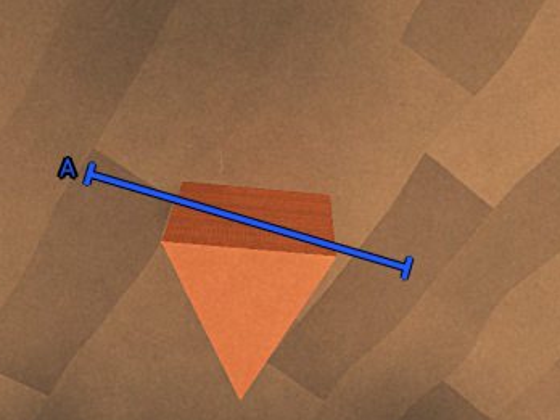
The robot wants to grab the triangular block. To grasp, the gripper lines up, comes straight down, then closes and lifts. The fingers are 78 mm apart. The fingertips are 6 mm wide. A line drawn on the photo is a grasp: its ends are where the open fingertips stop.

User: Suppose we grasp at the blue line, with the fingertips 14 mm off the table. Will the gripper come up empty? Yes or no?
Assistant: No
